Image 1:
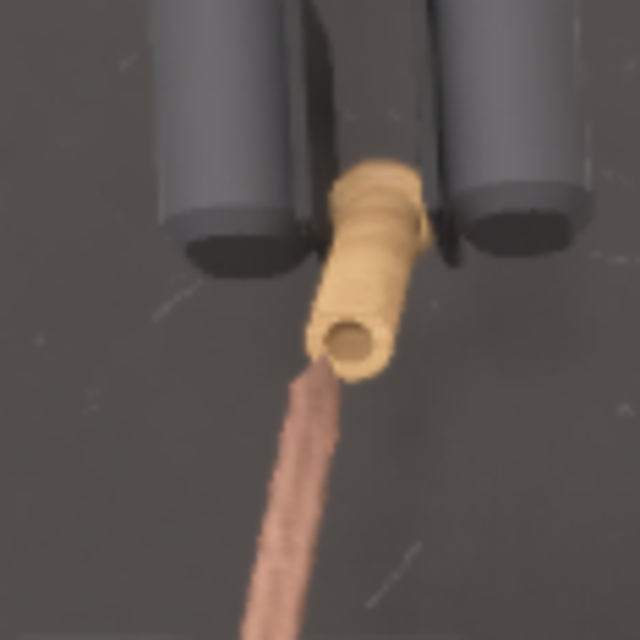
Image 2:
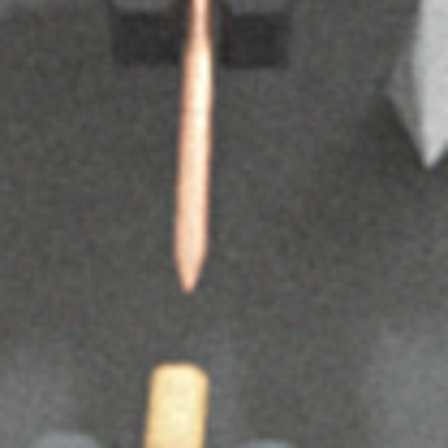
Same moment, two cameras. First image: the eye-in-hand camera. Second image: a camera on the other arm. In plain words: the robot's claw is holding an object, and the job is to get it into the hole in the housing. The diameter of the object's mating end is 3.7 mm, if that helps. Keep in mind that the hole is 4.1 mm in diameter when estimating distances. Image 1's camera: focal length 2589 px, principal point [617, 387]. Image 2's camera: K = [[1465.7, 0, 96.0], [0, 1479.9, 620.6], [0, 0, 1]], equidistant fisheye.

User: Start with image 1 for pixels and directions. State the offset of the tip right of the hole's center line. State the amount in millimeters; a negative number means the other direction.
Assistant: -2
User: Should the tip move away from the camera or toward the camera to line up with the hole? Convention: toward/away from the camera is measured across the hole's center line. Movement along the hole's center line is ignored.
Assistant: Away
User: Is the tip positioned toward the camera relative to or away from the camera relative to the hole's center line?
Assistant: Toward
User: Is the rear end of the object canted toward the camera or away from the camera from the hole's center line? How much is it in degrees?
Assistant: 0.0°
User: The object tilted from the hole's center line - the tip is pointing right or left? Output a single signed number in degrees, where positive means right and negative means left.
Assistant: -2.5
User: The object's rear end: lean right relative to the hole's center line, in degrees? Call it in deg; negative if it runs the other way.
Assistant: 2.5
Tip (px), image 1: [324, 355]
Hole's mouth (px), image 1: [348, 342]
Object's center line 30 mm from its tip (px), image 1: [280, 585]
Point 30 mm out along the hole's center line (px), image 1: [292, 551]
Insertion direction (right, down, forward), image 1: [0.04, -0.50, 0.86]
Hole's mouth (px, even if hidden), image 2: [180, 379]
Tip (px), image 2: [188, 290]
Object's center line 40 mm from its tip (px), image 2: [198, 57]
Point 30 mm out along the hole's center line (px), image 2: [198, 189]
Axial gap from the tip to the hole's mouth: 10 mm
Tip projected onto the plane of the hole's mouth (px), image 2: [181, 361]
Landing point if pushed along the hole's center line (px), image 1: [343, 290]
